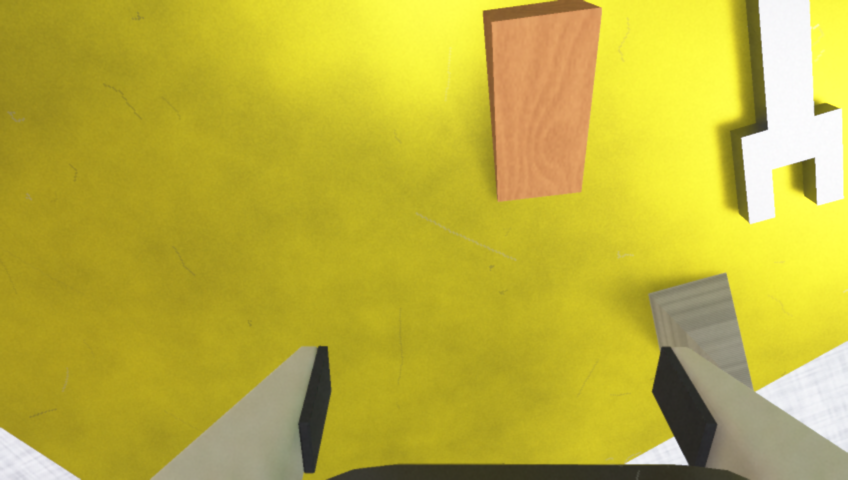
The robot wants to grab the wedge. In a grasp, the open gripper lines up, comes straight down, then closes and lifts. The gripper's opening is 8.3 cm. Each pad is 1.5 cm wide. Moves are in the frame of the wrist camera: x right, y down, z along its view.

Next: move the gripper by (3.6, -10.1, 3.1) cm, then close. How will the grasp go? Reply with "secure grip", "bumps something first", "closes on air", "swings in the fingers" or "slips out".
secure grip

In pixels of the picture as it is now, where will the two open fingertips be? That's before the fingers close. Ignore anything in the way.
(461, 17) and (732, 17)

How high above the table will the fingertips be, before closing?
1.2 cm
